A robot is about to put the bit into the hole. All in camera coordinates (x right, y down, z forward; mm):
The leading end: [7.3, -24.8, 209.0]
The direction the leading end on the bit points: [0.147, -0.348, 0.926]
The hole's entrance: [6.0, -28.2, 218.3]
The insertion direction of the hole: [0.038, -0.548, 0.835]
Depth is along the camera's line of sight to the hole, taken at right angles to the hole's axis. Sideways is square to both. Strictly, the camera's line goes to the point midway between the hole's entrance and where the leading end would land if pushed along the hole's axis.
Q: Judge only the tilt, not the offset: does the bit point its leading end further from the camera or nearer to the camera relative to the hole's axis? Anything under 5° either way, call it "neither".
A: Further

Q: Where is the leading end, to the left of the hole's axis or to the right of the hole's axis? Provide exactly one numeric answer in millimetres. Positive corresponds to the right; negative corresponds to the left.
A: 1.7

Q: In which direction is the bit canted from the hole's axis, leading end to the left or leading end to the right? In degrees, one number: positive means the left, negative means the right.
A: -6

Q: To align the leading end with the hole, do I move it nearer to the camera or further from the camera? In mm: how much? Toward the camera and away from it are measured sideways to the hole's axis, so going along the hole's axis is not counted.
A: 2.2 mm further
